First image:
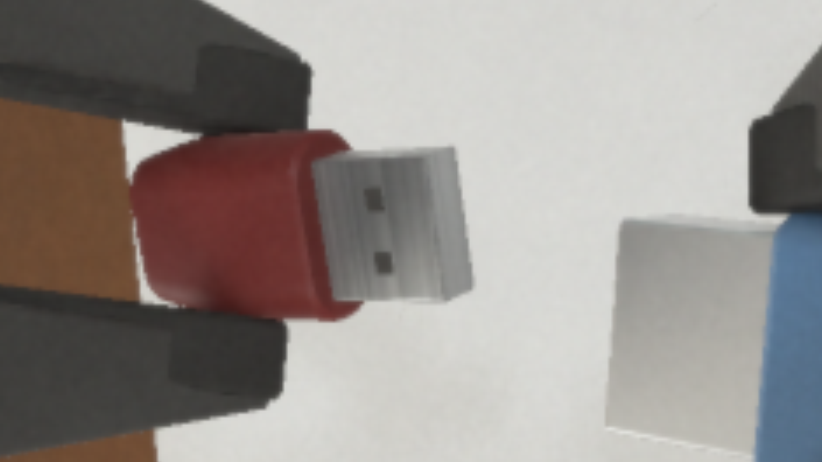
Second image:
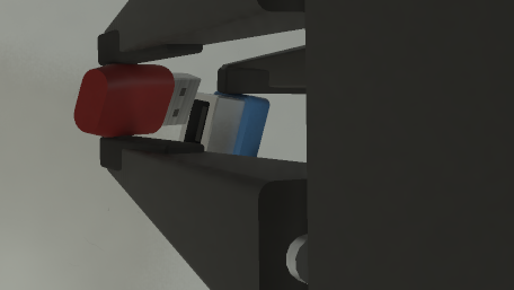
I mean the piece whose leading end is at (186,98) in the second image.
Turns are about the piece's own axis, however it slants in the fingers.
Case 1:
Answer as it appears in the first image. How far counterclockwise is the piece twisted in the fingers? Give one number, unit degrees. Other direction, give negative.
+22

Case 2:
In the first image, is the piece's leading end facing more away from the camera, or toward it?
Toward

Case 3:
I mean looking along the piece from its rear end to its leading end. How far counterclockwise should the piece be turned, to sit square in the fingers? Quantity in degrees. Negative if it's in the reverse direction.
+22
